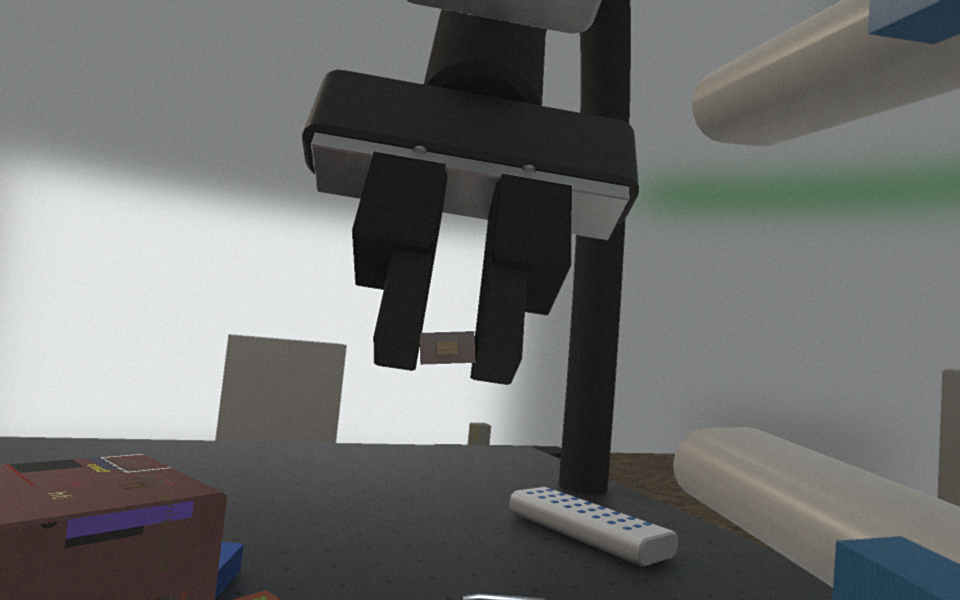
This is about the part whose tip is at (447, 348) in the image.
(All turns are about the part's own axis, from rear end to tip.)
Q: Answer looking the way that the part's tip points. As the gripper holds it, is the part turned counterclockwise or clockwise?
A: Clockwise
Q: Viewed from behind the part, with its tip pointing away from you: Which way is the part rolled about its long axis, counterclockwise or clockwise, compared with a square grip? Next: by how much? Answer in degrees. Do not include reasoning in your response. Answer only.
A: Clockwise, 10°
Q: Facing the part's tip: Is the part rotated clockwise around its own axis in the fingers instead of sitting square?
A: No
